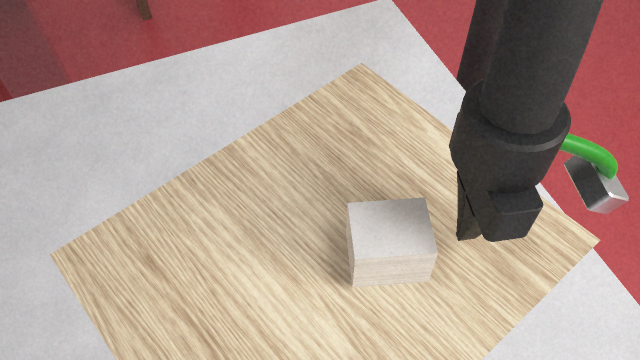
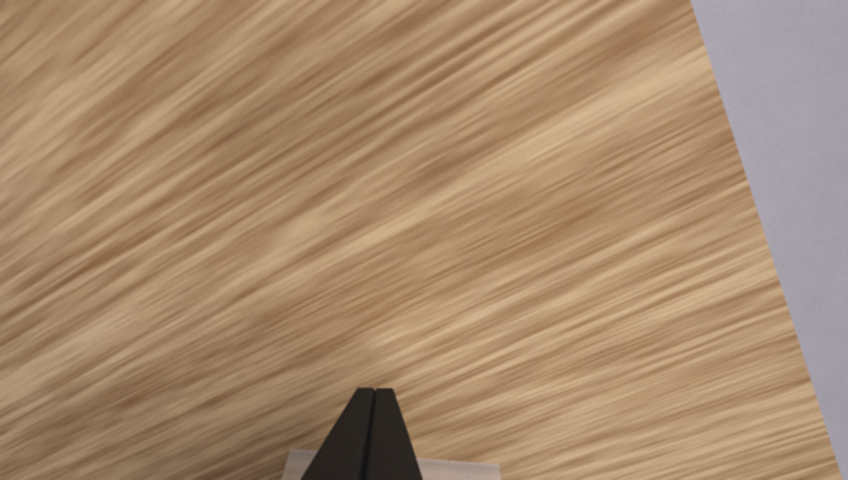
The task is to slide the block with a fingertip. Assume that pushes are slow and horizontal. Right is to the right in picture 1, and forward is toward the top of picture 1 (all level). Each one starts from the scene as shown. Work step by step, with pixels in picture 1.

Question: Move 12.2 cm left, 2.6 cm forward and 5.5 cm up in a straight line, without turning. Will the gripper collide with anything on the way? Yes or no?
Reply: Path of the gripper's tip: (465, 237) to (336, 181)
Height above the table: 2.0 cm to 7.4 cm
After 3.3 cm, a finger hits the block at (426, 204).
Answer: Yes

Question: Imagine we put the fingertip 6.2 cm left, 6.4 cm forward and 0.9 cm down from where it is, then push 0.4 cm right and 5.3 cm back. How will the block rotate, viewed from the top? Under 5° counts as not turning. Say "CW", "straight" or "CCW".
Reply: Center of mass: (388, 242)
Path: (393, 187) to (401, 232)
Looking along the push, its line passes 1.7 cm left of the center of mass.
Pushing on the left turns it clockwise.
Answer: CW

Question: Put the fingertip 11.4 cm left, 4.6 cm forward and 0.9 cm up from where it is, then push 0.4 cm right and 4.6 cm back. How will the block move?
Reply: Center of mass: (388, 242)
Path: (342, 192) to (348, 232)
Looking along the push, its line passes 3.5 cm right of the center of mass.
Pushing on the right turns it counterclockwise.
Answer: It slides, and turns counterclockwise by about 25° (seen from above).

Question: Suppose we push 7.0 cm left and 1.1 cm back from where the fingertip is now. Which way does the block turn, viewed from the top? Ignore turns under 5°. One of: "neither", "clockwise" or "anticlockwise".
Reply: Center of mass: (388, 242)
Path: (465, 237) to (391, 247)
Looking along the push, its line passes 0.1 cm left of the center of mass.
That leaves almost no lever to turn it.
Answer: neither

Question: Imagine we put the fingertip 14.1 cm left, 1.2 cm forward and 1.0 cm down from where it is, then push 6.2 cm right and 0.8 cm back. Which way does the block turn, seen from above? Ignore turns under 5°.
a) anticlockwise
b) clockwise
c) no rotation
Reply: Center of mass: (388, 242)
Path: (315, 232) to (380, 238)
Looking along the push, its line passes 1.4 cm left of the center of mass.
Pushing on the left turns it clockwise.
Answer: b
